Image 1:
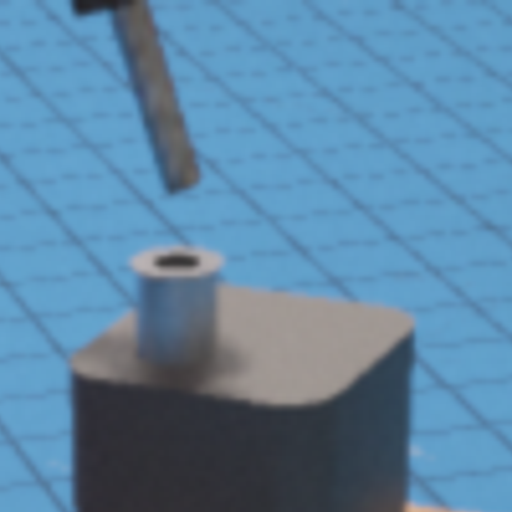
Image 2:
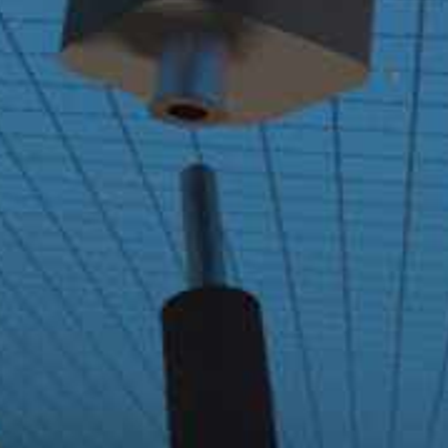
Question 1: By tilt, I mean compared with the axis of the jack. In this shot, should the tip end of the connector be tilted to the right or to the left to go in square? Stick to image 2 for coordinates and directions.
It should be tilted to the right.
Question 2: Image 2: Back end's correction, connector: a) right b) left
b
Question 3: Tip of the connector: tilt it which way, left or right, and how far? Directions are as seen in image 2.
9° to the right
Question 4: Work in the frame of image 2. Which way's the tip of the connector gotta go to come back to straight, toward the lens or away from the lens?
Toward
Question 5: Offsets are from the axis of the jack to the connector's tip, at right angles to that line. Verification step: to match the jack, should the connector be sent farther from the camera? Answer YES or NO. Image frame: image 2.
NO
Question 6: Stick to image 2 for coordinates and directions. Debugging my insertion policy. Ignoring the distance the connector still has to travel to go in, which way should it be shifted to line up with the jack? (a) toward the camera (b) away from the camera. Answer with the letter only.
a
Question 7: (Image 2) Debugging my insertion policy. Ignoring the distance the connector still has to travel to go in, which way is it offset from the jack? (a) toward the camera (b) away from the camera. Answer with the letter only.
b
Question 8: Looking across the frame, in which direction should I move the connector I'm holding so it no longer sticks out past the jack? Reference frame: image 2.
To the left.
